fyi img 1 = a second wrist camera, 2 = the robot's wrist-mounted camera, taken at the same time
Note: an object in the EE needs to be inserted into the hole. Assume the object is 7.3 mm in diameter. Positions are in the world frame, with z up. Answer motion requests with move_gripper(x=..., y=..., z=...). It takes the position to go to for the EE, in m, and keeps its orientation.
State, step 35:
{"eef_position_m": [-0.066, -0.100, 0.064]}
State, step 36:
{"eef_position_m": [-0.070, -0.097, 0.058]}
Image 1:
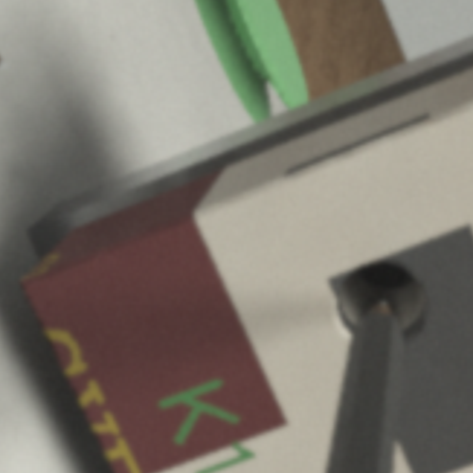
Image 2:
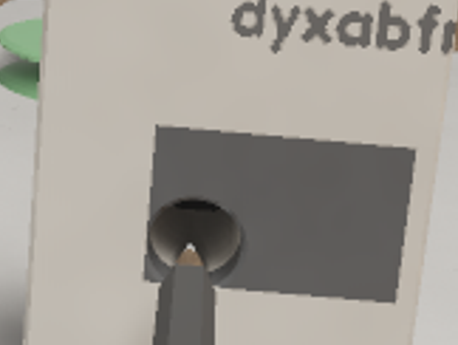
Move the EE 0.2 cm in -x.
move_gripper(x=-0.072, y=-0.097, z=0.058)
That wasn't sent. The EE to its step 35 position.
move_gripper(x=-0.066, y=-0.100, z=0.064)
